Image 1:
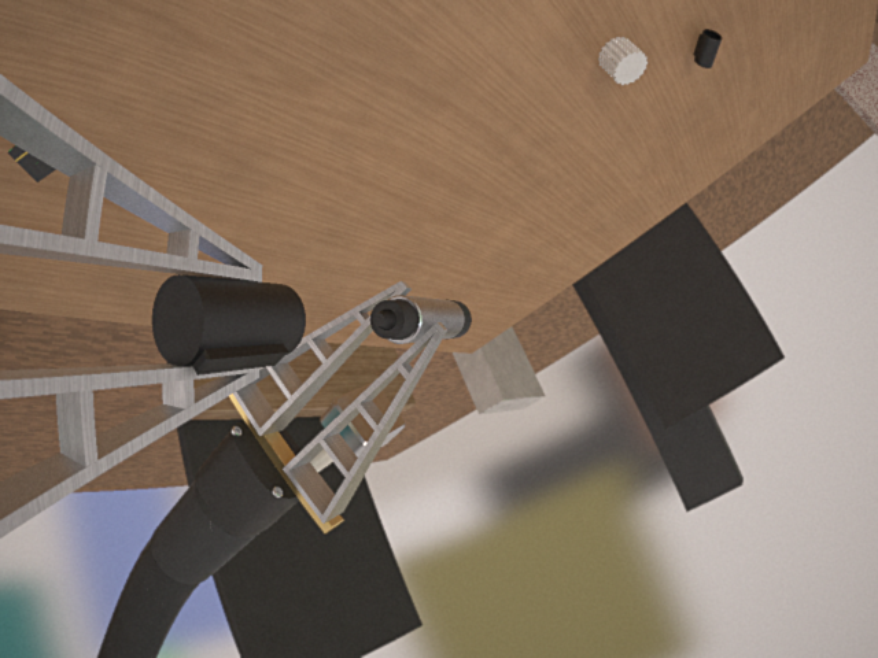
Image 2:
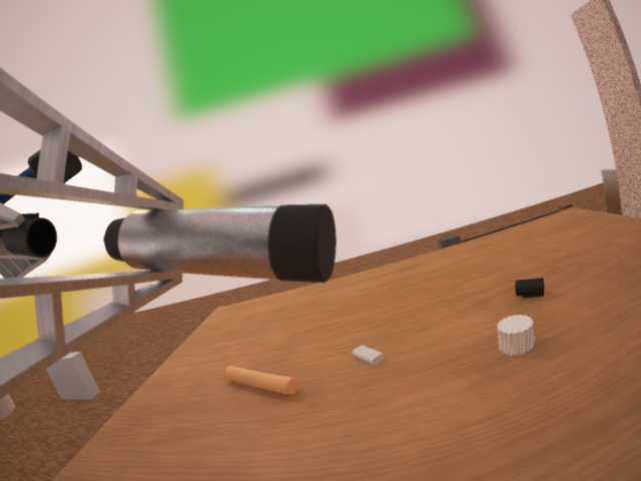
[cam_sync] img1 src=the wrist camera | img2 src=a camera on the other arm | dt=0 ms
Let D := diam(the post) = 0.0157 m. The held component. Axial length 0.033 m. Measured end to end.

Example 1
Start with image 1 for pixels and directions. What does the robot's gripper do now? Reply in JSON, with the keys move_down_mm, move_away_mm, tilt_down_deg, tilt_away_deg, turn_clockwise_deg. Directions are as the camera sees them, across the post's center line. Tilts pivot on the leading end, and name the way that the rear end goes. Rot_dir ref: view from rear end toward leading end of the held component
{"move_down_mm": 0.0, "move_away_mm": -0.2, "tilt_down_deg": 0, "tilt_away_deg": 0, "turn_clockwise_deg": 0}
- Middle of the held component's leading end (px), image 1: (278, 320)
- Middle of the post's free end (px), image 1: (378, 319)
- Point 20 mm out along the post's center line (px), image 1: (347, 319)
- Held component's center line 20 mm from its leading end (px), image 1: (220, 320)
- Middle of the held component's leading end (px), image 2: (42, 237)
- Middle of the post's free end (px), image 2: (108, 239)
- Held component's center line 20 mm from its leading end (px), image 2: (25, 237)
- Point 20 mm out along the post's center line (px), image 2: (78, 238)
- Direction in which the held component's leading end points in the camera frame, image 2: [0.96, 0.01, -0.27]
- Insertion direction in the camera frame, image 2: [0.96, 0.00, -0.27]
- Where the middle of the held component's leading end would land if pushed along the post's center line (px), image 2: (107, 239)
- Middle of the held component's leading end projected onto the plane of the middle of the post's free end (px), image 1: (377, 319)
